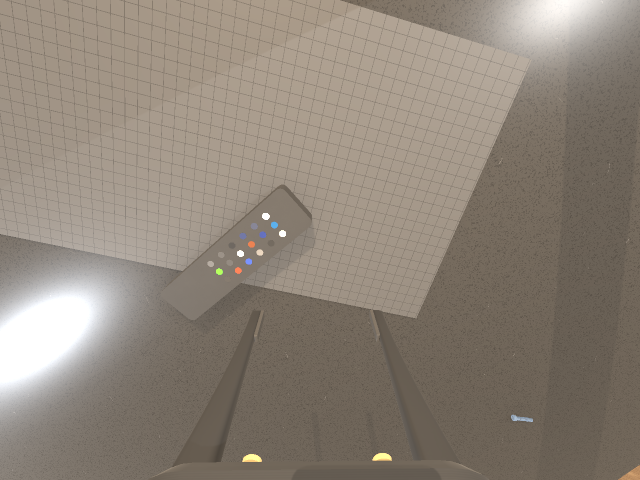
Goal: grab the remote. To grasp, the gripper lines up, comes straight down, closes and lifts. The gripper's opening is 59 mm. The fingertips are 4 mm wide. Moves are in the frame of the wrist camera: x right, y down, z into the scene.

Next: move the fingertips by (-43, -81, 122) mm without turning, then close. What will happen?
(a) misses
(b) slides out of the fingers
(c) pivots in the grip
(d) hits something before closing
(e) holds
b

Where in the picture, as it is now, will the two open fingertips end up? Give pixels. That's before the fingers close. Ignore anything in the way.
(244, 199) and (304, 199)
